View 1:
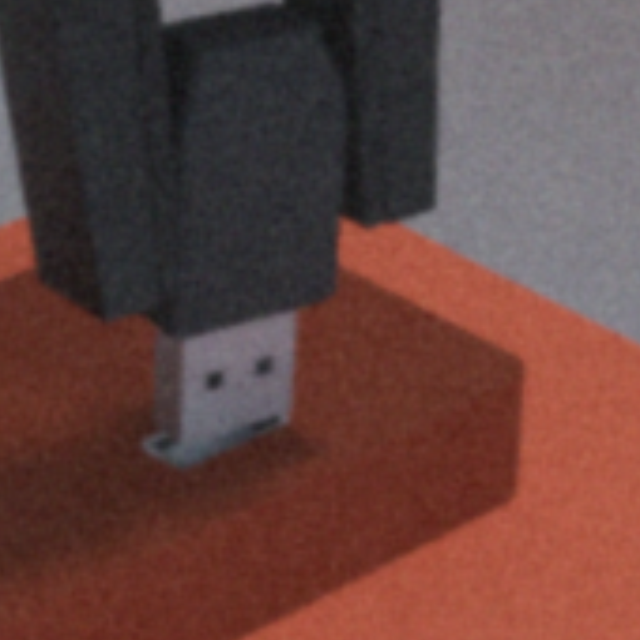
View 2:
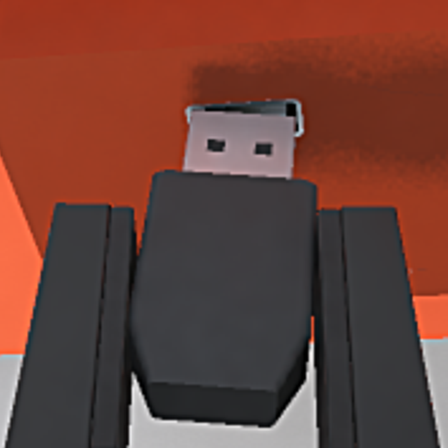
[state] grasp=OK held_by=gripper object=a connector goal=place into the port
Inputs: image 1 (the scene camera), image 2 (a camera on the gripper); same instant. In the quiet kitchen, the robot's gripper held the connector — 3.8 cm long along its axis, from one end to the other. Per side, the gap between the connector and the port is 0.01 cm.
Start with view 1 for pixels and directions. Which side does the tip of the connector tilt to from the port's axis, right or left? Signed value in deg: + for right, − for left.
-2

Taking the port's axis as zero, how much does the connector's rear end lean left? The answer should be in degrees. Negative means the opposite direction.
-2

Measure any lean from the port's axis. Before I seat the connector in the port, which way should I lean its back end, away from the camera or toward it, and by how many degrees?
Toward the camera, by 2 degrees.

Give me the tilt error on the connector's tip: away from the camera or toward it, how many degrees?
Toward the camera, 2°

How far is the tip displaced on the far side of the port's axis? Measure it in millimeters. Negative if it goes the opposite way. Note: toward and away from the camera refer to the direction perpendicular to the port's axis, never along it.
-1

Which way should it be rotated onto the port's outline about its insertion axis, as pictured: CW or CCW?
CCW

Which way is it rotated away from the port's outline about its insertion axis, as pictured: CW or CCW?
CW
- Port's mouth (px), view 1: (216, 432)
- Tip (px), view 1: (222, 419)
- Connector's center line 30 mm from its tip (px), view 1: (235, 110)
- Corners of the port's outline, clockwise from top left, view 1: (146, 445), (249, 399), (285, 419), (182, 466)
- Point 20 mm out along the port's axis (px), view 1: (217, 234)
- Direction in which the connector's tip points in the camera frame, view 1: [-0.10, 0.86, 0.49]
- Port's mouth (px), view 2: (244, 120)
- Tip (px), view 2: (243, 126)
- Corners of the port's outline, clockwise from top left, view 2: (189, 108), (295, 102), (299, 132), (196, 138)
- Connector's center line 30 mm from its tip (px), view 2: (219, 338)
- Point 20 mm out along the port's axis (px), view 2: (238, 251)
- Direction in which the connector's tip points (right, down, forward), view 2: [0.08, -0.79, 0.61]
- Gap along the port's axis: 2 mm
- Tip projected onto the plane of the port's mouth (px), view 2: (243, 116)
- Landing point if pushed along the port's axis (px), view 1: (222, 435)

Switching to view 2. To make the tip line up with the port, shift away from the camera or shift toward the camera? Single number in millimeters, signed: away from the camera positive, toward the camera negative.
1

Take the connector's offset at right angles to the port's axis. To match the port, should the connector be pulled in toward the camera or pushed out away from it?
Pushed out
